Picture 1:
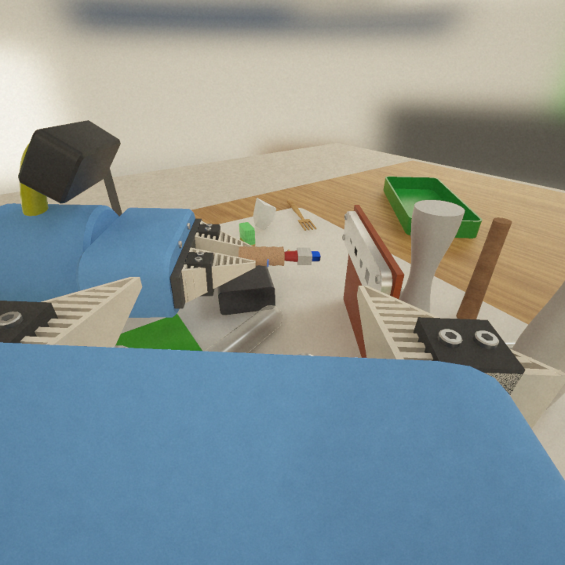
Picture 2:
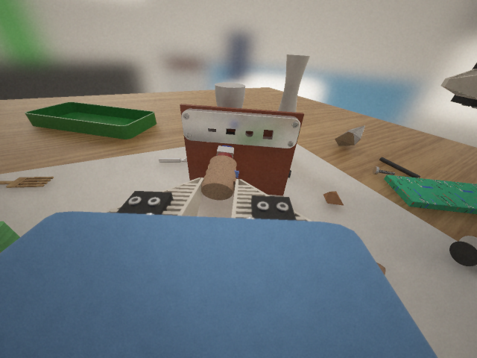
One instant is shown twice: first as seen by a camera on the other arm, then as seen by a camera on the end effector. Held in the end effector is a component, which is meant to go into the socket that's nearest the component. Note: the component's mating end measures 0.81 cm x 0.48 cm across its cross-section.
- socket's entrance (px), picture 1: (355, 251)
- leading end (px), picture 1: (319, 256)
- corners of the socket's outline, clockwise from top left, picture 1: (354, 246), (357, 251), (356, 257), (354, 251)
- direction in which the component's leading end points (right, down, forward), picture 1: [1.00, 0.00, 0.08]
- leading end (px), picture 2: (226, 147)
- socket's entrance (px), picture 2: (230, 131)
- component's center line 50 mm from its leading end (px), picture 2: (219, 179)
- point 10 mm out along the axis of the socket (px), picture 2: (229, 135)
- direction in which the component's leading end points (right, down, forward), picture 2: [0.04, -0.55, 0.84]
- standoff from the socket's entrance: 27.7 mm
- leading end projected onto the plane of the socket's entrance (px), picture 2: (230, 135)
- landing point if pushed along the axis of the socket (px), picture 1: (355, 255)

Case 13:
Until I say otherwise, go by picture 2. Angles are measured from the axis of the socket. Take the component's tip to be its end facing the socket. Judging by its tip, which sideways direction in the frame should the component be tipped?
Right

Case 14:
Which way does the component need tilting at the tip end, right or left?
Right

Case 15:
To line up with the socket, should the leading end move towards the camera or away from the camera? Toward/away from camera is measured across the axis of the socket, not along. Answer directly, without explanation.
towards

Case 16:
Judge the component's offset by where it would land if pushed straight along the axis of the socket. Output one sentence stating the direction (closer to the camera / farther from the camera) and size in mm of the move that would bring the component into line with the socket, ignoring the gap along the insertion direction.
Move it 3.7 mm closer to the camera.

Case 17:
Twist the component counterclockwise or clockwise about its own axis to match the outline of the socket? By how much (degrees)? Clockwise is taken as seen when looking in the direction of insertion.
Can't tell exactly from this view: somewhere between 7° clockwise and 23° counterclockwise. I'd look again from closer, or from another side.

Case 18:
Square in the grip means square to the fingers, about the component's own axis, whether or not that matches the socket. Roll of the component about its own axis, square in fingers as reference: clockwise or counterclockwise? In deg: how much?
Unclear from this view: probably between 28° clockwise and 2° counterclockwise. A closer look or another angle would help.

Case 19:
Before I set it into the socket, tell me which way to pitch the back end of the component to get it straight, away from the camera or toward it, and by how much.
Away from the camera by 3°

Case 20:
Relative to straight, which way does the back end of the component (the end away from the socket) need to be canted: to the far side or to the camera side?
Far side

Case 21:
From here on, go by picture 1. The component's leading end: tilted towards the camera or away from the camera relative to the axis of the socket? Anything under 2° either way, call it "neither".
away

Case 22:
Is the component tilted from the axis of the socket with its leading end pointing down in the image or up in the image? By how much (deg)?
down, 1°
